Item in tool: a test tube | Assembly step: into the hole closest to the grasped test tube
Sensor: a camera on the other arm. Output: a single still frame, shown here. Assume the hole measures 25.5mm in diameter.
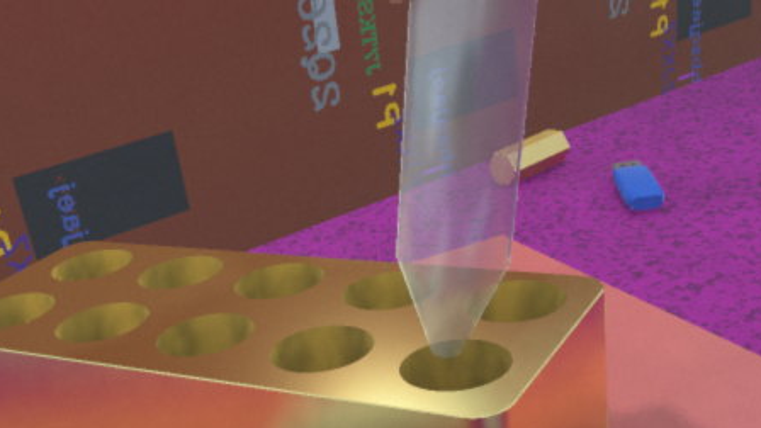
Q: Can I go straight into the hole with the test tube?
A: No. Swing the test tube's top 10° to the left and 3° nearer to the camera, pivoting on its tip. Move the test tube 2 mm to the right and 5 mm nearer to the camera. Then guide it straight in.

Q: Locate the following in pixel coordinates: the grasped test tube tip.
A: (445, 352)

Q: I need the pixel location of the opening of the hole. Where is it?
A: (455, 364)

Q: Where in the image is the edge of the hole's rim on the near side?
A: (458, 390)

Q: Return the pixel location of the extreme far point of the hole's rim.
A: (452, 339)

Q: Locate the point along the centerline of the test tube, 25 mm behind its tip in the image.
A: (454, 246)

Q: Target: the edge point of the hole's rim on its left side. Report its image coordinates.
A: (399, 370)

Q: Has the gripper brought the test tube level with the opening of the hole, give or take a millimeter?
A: Yes

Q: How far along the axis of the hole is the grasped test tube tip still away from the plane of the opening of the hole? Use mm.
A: 1 mm

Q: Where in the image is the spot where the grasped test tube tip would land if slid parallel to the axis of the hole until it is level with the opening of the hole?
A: (446, 355)
